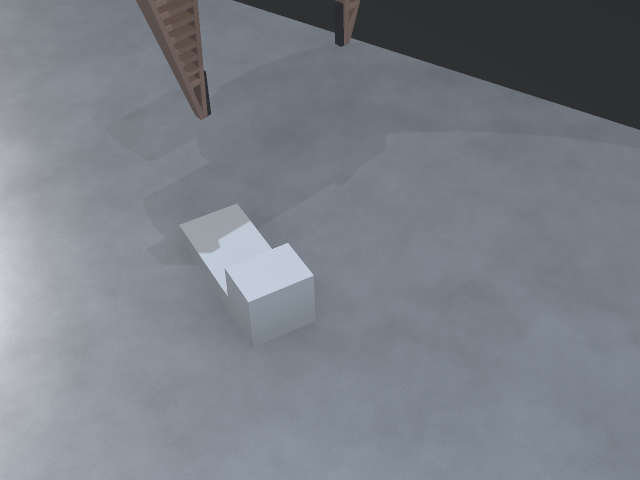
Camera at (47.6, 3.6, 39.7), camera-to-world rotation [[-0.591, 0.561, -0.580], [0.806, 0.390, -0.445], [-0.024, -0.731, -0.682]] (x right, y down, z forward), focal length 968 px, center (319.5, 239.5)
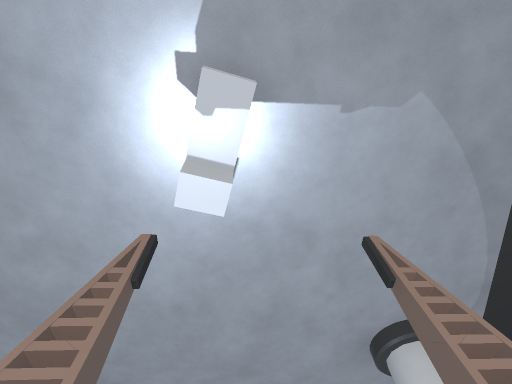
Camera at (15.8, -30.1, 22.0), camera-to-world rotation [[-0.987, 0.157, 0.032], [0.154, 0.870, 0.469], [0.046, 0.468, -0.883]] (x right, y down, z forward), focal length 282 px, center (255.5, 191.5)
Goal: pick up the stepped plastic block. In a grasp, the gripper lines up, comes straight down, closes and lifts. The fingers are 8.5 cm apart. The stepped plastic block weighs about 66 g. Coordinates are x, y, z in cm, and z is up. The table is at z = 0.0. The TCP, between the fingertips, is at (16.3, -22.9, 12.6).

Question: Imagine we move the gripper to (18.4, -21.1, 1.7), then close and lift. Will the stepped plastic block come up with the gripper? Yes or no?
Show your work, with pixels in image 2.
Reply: Open fingertips: (174, 174) and (282, 177)
Their height above the table: 1.7 cm
Way in: clear.
The fingers overlap it by 1.8 cm from their tips.
Width at the pads: 3.7 cm
Once gripped, the pads press on it head-on.
Weight: about 66 g
Center of mass: (211, 156), 1.4 cm horizontally from the middle of where it's gripped
The pads can hold that.
Answer: Yes
